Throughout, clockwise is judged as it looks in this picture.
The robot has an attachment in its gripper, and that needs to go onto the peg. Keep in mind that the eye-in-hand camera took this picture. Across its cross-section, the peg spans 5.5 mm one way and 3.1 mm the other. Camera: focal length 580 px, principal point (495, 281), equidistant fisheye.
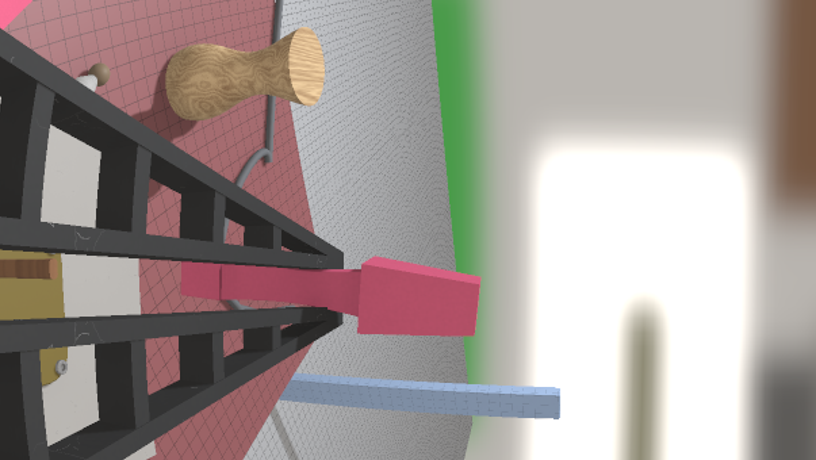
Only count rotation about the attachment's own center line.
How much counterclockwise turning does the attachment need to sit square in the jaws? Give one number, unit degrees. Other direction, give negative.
-10.5
